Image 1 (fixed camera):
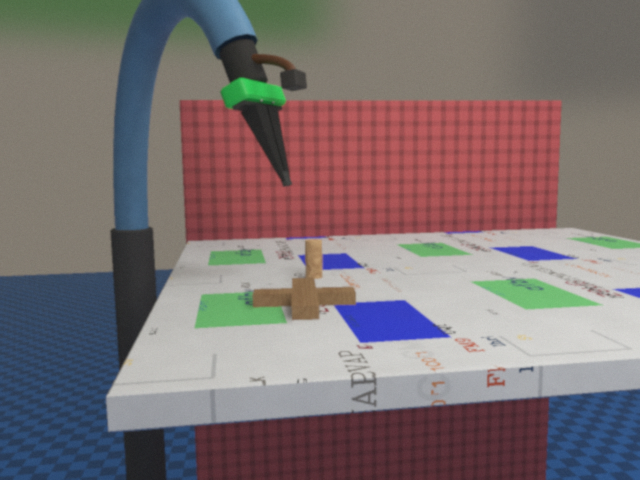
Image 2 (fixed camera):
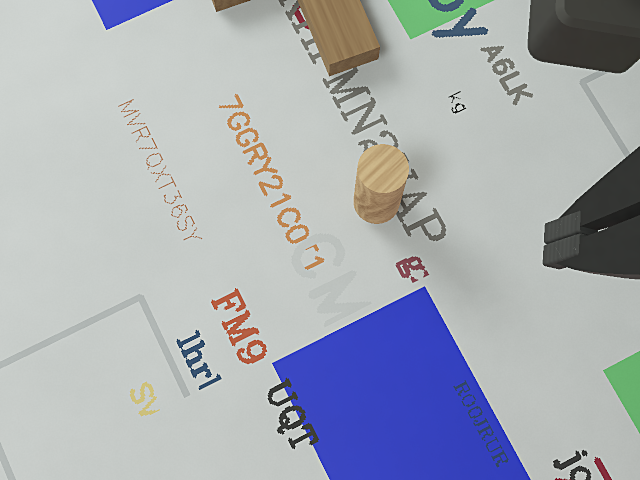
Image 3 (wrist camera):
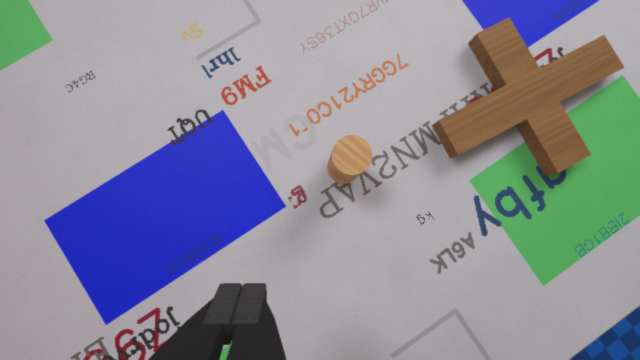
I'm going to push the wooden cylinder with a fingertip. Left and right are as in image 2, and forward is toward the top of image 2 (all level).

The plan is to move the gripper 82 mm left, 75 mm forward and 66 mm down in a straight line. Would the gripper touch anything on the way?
No
